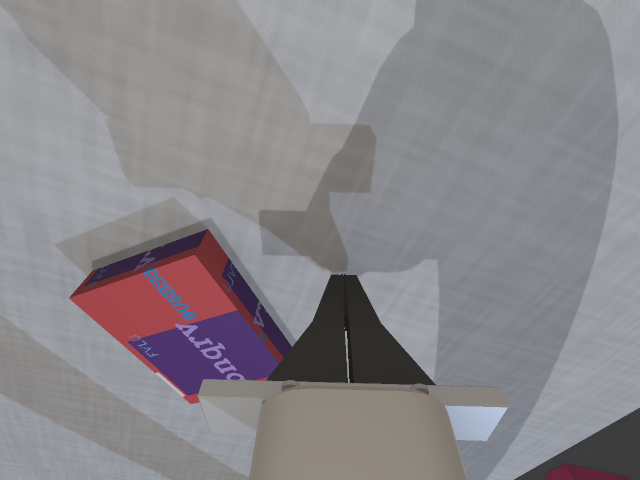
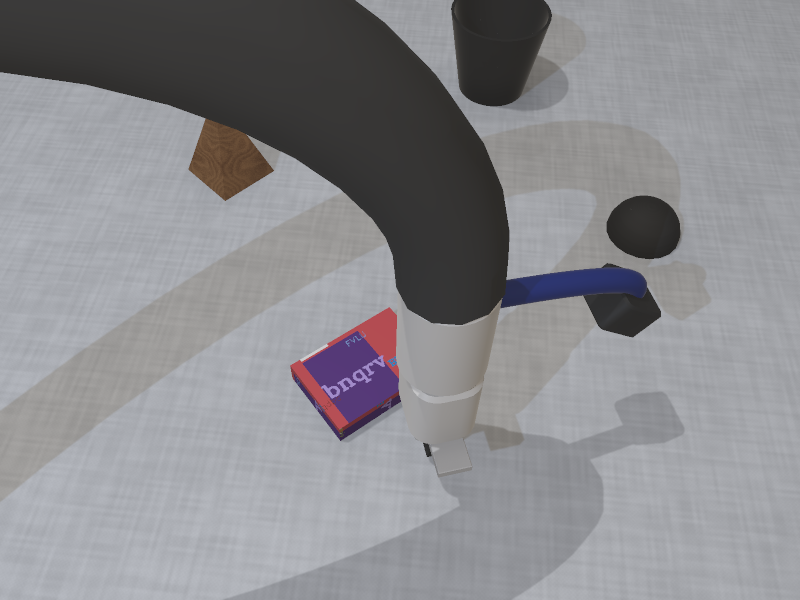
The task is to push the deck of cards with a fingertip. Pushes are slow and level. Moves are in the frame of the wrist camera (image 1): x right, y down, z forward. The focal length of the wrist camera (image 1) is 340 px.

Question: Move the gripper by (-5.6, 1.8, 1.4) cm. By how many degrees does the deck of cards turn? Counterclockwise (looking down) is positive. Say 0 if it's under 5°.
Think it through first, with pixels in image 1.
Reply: The push goes from (343, 281) to (223, 316).
In image 1, it goes mostly left.
The center of mass is at (198, 329). Projected to the push's height, it's at (200, 323).
The push's line passes through the center of mass.
Pushing left, through the center of mass, slides it with almost no turn.
Answer: 0

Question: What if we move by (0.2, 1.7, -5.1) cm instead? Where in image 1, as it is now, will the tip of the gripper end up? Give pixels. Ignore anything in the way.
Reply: (361, 361)

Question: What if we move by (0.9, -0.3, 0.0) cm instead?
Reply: (364, 274)

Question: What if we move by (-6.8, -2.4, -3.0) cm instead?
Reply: (151, 223)

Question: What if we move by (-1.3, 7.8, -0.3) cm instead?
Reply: (313, 466)

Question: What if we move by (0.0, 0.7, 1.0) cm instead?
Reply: (341, 292)
